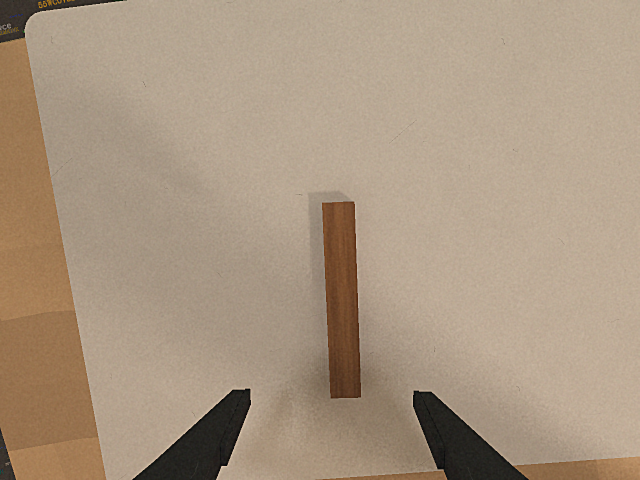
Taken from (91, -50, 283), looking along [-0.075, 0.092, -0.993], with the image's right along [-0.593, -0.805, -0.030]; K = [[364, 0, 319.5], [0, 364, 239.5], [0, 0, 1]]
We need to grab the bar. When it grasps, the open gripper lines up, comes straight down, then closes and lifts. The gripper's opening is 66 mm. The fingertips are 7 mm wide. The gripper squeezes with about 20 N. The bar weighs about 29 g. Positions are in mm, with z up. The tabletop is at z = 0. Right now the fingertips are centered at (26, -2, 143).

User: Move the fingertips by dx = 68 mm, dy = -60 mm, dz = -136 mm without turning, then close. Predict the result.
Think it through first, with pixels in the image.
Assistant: Open fingertips: (297, 184) and (385, 184)
Their height above the table: 7 mm
Way in: clear.
Between the pads: nothing. They close 9 mm to the side of it.
Answer: The fingers miss it, and close on air.

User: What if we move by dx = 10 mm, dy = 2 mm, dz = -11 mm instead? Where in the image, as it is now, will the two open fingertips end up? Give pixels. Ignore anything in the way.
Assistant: (238, 366) and (389, 367)

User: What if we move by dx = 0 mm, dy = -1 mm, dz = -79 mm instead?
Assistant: (279, 327) and (385, 327)

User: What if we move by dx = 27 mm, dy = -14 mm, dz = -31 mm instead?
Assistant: (254, 302) and (390, 303)
